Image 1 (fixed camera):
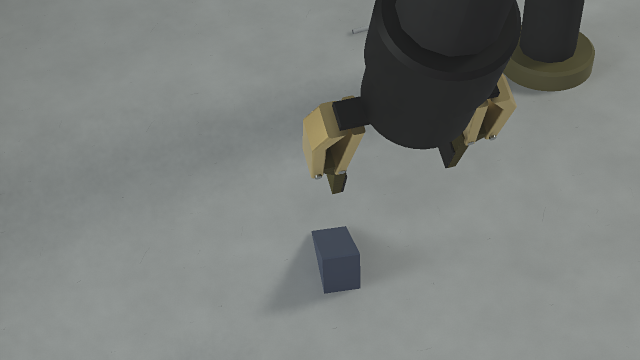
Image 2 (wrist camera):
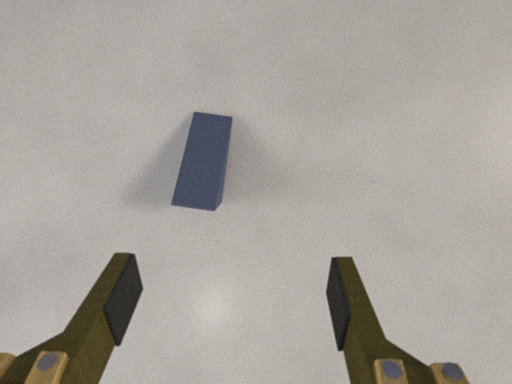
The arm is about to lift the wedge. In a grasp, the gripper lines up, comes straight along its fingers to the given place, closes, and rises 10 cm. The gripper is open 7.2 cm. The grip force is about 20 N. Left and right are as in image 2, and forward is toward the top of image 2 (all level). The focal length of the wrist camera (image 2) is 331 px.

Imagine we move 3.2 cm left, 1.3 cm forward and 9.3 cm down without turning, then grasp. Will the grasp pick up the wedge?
Yes.

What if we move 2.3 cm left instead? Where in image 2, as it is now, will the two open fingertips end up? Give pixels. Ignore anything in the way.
(80, 270) and (267, 274)

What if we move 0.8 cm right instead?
(161, 271) and (350, 275)

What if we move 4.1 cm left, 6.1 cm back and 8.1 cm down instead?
(126, 318) and (237, 320)

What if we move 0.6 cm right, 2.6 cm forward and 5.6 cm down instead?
(187, 189) and (320, 191)

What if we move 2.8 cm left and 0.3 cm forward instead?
(67, 263) and (255, 266)

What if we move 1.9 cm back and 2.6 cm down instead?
(161, 290) and (316, 293)
